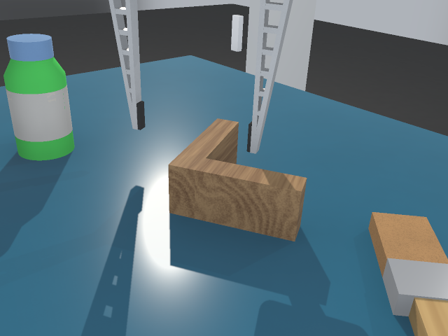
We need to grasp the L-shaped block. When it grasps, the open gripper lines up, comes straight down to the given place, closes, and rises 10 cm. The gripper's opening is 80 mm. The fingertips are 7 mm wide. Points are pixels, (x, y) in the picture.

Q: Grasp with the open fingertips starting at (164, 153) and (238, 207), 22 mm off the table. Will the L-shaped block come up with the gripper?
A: No
